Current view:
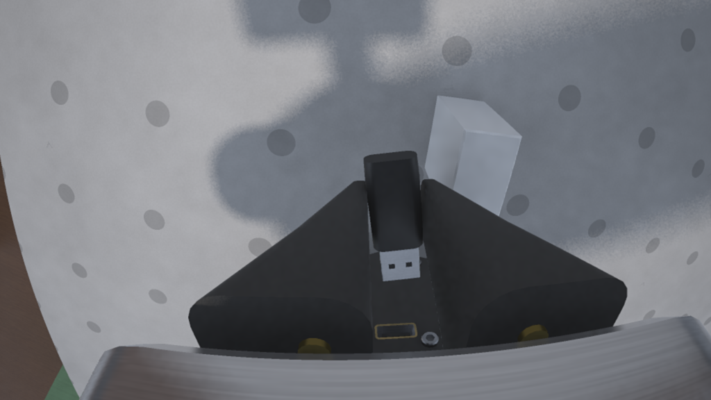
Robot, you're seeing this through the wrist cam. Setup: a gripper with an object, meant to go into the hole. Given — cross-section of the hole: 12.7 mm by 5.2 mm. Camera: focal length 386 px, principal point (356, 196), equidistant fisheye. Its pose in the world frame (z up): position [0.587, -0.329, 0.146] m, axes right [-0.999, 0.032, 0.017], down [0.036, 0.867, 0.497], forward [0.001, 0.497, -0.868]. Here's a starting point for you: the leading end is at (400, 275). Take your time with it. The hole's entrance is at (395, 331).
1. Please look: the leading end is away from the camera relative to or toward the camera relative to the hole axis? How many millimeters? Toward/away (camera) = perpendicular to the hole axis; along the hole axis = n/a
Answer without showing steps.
away, 8.0 mm
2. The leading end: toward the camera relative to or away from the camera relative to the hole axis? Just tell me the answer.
away
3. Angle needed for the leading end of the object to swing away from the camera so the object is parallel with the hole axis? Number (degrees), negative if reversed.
4
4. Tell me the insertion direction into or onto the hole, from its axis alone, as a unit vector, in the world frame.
[0.00, 1.00, 0.00]
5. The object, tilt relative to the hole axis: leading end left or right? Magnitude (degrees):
right, 6 deg
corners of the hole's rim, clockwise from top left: (376, 326), (413, 324), (415, 335), (377, 337)
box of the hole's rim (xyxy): [376, 324, 415, 337]
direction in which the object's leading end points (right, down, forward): [0.13, 0.90, 0.42]
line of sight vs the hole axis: 40 deg
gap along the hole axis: 18.3 mm
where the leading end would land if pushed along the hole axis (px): (398, 314)
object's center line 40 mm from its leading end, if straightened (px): (405, 161)
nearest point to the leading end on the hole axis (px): (398, 292)
